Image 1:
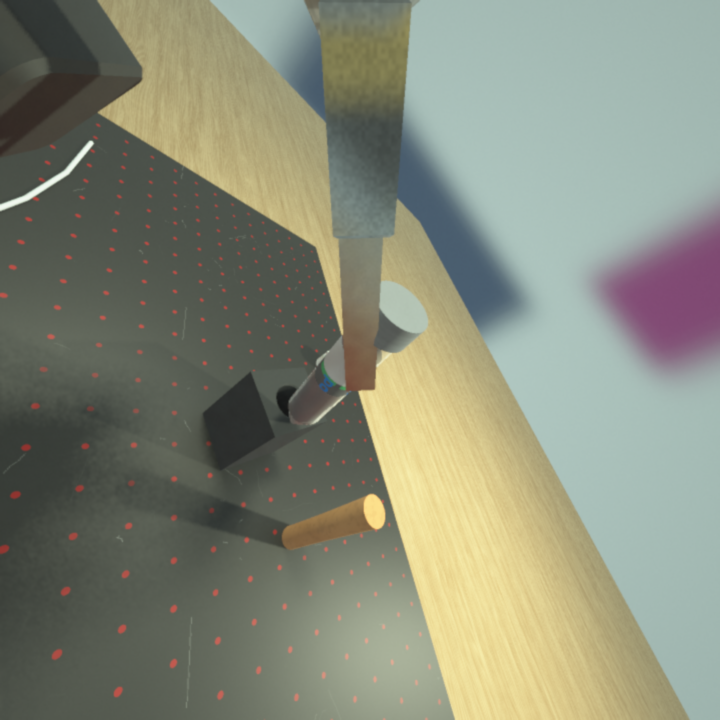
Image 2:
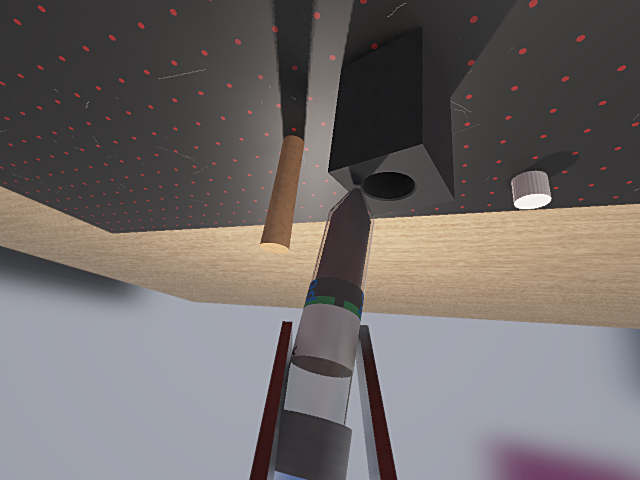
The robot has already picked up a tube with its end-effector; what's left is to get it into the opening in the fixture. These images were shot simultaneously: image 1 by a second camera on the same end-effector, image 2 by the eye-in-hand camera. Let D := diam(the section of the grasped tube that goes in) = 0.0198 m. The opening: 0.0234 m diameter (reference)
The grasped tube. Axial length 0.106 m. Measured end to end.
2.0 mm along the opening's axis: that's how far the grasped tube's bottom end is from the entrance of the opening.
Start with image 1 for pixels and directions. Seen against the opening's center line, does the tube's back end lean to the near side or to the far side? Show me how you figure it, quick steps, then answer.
Tip at [294, 420]
50 mm back along its center line: [331, 380]
If it were straight, that would be at [353, 382]
The difference has a component of 13.7 px to the near side
At about 1.15 px/mm, that's 13.7 / 1.15 = 11.9 mm
Its back end leans asin(11.9 / 50) = 14° that way, so its tip points to the far side
Answer: Near side
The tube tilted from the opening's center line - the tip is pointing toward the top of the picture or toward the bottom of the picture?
Down
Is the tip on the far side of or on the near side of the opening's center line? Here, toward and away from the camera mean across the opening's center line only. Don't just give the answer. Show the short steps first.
Image 1: tip at [294, 420], opening at [292, 401]
Image 2: tip at [357, 190], opening at [388, 187]
Let g be the gap along the axis, d the offset away from image 1's camera, and s the offset downward in image 1
s ≈ 10.0 mm
In image 1 it looks -5.6 mm out along the axis: 0.71 g + 0.7 d - 0.03 s = -5.6
In image 2 it looks -13.9 mm across the axis (right is positive): 0.65 d - 0.76 s = -13.9
Solving: g = 2.1 mm, d = -9.7 mm
Answer: Near side
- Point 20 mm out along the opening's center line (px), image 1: [313, 387]
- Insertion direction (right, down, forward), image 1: [-0.72, 0.48, 0.50]
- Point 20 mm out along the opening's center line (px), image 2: [386, 227]
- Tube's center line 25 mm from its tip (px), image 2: [348, 232]
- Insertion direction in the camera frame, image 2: [0.12, -0.93, 0.36]
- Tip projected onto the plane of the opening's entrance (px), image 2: [357, 186]
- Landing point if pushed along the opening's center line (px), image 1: [291, 421]
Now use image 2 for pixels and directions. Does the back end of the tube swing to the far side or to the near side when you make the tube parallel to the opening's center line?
Far side
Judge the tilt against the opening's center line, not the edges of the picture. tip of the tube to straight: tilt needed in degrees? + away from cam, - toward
-16°
